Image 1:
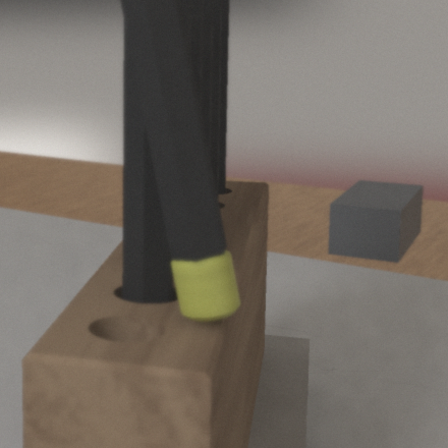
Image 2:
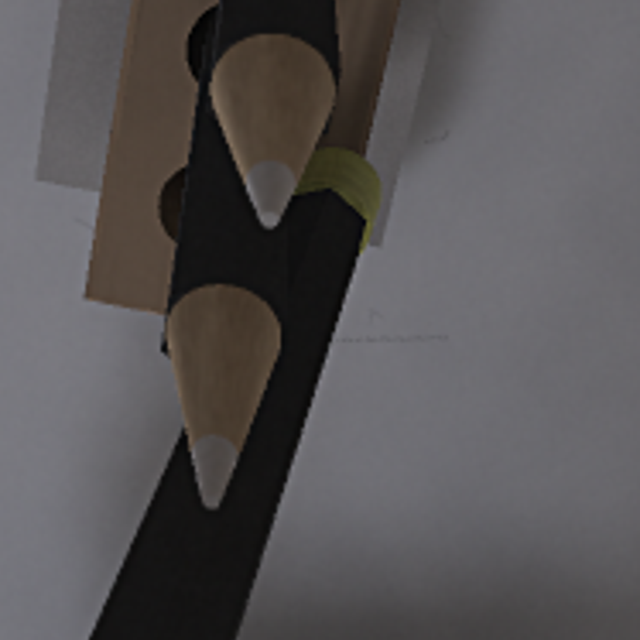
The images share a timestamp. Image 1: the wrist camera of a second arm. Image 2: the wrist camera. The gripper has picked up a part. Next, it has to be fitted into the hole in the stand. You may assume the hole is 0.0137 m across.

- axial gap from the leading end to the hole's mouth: 1.9 mm
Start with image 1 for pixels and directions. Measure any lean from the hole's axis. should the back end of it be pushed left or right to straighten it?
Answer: right
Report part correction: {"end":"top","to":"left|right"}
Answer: {"end":"top","to":"right"}
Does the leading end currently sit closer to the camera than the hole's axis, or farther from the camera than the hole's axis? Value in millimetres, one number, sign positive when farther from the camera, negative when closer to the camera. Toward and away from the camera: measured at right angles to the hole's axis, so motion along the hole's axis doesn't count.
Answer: 5.6
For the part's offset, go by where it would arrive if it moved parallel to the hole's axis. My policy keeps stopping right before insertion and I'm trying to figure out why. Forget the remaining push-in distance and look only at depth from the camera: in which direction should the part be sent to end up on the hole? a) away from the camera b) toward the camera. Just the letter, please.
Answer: b
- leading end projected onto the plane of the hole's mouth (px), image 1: (211, 322)
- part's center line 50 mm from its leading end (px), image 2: (243, 433)
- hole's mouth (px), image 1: (126, 328)
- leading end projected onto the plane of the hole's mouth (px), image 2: (337, 177)
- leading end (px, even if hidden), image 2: (338, 184)
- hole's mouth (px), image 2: (213, 210)
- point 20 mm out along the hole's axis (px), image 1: (127, 219)
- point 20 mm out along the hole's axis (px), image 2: (204, 296)
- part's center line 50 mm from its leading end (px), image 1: (158, 41)
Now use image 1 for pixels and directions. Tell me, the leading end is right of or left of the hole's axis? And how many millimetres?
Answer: right, 15.0 mm
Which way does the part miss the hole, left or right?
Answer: right
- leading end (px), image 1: (211, 312)
